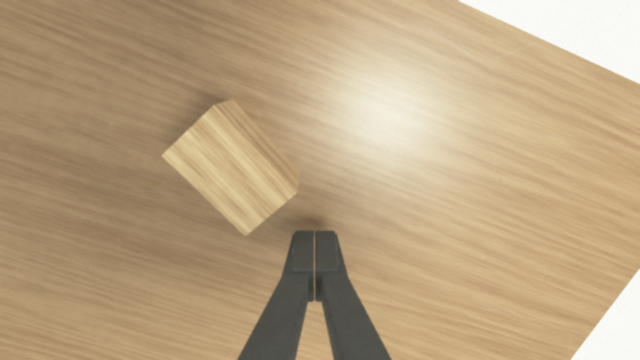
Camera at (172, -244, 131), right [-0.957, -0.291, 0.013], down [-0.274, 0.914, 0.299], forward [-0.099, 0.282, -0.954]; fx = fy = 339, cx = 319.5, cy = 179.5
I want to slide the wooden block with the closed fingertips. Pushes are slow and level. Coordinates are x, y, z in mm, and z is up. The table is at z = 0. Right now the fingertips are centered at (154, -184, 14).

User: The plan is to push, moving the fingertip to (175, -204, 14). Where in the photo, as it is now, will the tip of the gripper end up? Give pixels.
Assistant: (275, 182)

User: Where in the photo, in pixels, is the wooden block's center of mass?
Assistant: (238, 164)

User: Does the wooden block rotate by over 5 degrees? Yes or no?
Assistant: Yes
